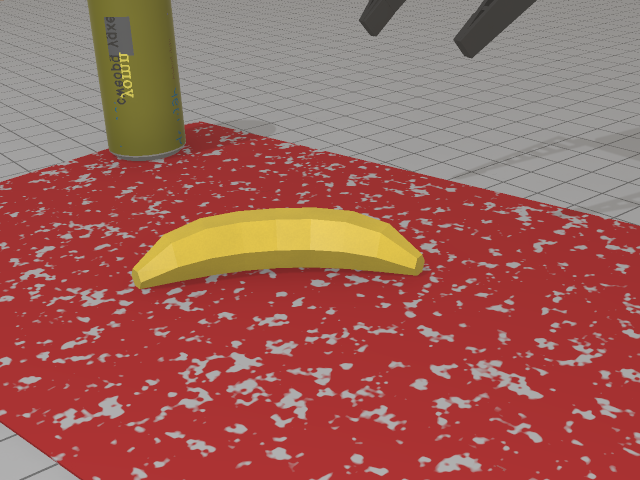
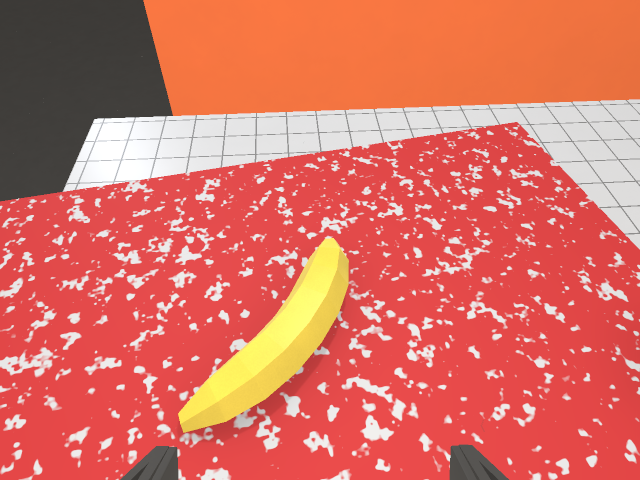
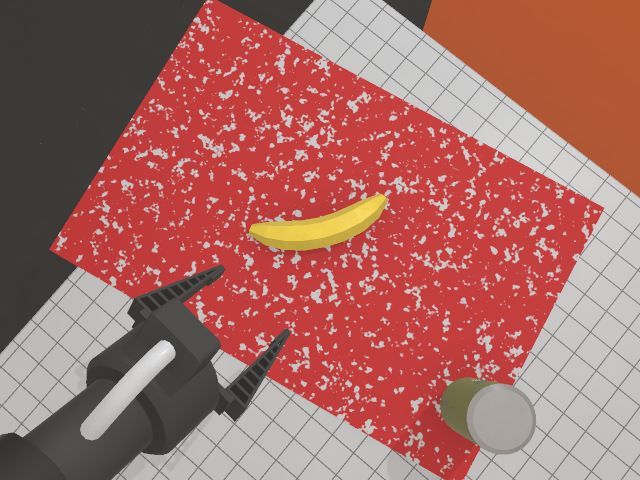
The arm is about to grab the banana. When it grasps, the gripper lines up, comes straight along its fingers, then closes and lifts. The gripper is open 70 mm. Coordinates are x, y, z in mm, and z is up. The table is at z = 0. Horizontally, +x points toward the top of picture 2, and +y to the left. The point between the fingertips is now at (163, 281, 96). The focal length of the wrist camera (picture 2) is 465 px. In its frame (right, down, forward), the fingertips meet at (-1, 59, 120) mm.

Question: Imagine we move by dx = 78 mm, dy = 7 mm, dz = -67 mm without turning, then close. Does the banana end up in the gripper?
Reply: No.
